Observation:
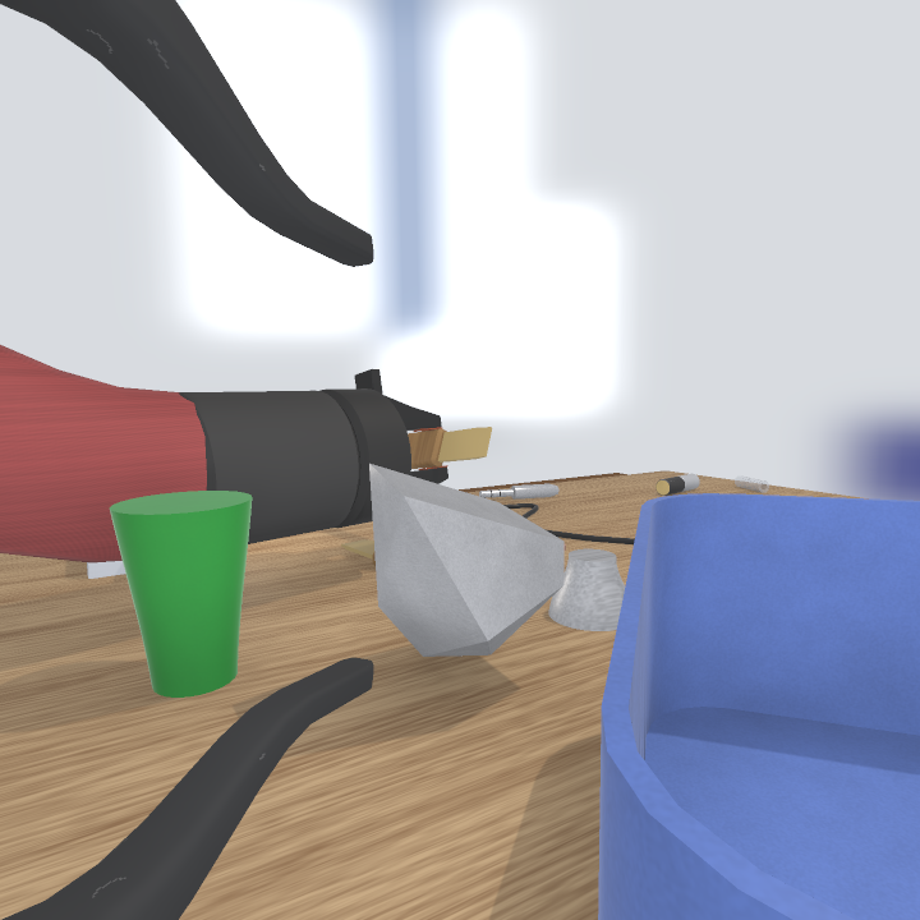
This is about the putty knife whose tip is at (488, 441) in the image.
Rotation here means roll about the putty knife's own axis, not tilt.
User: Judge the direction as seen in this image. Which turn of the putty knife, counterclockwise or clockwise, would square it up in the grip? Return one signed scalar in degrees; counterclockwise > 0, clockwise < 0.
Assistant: +25
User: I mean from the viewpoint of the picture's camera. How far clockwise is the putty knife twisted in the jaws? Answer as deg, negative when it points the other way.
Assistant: +25
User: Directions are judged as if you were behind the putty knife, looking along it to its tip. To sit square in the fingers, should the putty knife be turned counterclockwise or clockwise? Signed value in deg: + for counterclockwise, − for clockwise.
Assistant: -25
